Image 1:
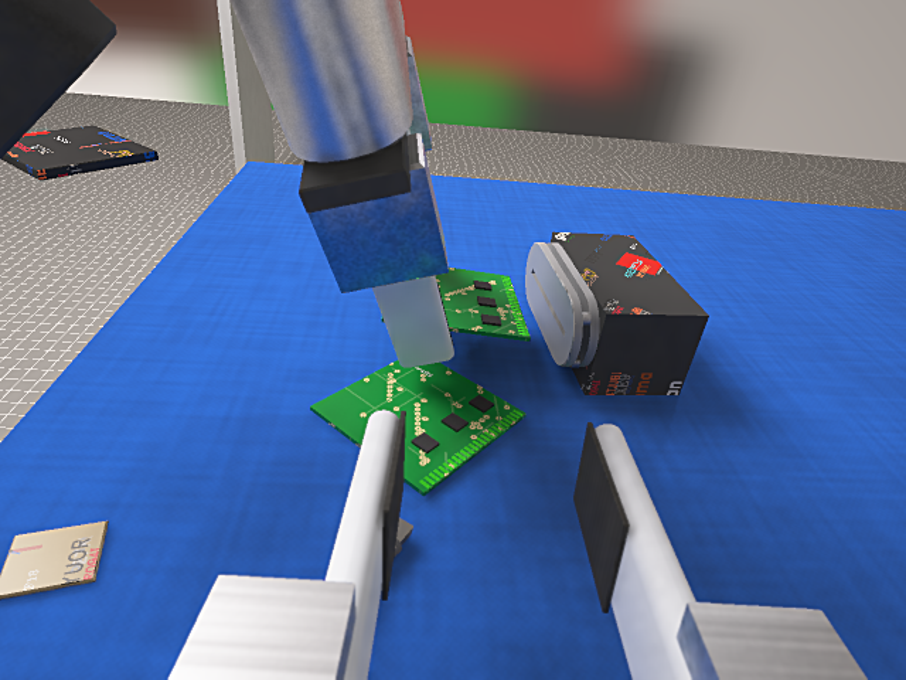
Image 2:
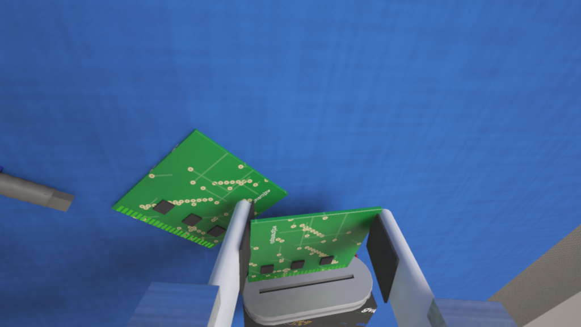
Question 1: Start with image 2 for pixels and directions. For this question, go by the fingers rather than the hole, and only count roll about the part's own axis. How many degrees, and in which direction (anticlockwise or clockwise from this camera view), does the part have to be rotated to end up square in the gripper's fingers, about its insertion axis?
14°, clockwise
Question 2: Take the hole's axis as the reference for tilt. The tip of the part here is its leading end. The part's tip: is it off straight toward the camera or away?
Away, by 4°.
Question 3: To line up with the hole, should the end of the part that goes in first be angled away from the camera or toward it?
toward
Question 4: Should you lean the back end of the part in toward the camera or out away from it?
away
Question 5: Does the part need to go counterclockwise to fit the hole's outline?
No
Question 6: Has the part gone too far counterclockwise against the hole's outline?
Yes
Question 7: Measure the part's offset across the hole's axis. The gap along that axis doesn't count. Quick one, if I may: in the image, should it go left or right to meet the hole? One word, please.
right
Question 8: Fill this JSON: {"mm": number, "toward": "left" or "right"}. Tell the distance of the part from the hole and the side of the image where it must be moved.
{"mm": 5.1, "toward": "right"}
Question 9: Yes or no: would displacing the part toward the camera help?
No
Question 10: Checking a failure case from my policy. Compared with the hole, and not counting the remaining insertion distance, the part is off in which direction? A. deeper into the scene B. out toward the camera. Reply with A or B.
B
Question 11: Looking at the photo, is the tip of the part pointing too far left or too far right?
It's pointing too far left.
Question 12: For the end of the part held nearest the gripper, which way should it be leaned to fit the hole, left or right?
left
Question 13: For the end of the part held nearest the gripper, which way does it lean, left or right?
right
